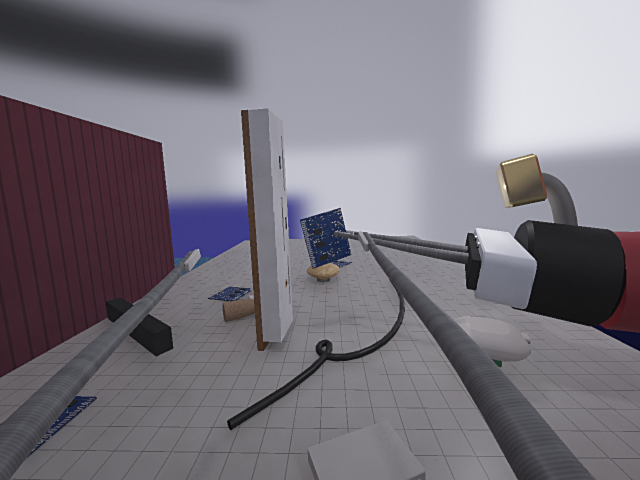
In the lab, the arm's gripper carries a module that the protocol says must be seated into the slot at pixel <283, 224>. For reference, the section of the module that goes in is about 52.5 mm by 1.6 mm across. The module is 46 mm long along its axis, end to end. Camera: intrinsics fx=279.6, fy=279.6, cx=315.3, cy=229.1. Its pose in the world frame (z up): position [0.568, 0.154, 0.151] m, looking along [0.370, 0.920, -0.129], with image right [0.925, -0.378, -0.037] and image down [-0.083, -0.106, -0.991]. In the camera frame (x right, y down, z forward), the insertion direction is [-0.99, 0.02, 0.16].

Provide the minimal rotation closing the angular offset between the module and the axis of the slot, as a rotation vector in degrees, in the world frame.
[7, 11, -29]
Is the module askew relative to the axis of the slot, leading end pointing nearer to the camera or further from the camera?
Nearer
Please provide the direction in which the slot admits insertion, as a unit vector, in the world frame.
[-0.86, 0.52, 0.00]
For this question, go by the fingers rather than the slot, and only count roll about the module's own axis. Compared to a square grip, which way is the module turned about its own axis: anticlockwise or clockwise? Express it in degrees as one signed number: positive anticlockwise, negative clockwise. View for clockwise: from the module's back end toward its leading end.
+10
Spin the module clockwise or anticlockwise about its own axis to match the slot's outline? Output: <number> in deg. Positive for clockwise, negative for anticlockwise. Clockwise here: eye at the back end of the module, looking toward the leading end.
+2
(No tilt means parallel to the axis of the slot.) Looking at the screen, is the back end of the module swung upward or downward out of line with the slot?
upward
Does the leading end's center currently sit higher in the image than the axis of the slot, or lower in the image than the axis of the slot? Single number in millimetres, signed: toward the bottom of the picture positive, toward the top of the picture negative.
+20.6
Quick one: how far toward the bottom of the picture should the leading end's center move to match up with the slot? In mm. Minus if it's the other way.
-20.6
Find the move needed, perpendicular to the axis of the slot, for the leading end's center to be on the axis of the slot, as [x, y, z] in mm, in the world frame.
[-1.1, -1.9, 21.2]
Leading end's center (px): (306, 244)
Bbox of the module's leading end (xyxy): [299, 220, 312, 268]
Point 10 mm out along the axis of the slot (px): (292, 224)
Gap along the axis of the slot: 22.4 mm
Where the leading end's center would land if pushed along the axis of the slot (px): (284, 244)
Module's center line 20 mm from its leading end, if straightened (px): (325, 244)
